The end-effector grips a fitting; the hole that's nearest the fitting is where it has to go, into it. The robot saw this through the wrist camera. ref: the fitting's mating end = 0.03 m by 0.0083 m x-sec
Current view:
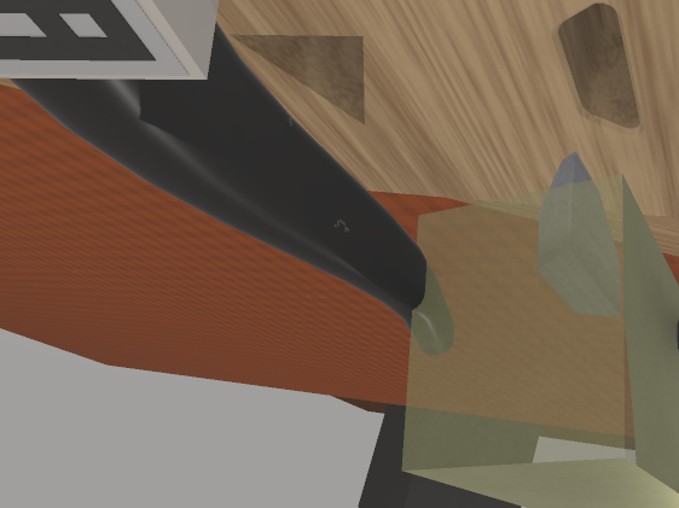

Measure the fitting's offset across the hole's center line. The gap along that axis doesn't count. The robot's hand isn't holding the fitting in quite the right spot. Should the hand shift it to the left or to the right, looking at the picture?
It should shift it to the left.

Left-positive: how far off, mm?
-1 mm

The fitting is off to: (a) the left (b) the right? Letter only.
b

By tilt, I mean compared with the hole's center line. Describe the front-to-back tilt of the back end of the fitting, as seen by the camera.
Leaning toward the camera

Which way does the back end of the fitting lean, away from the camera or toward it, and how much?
Toward the camera, 4 degrees.

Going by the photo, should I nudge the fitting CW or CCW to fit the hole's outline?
Nudge it 7° CW.

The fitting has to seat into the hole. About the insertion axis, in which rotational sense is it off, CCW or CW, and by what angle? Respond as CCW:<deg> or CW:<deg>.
CCW:7

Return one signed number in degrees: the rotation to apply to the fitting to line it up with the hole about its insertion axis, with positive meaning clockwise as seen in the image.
7

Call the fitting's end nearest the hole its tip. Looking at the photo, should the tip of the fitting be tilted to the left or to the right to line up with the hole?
To the right.

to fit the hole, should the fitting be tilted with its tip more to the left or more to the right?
right

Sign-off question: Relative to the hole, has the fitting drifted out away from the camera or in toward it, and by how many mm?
Out away from the camera, 5 mm
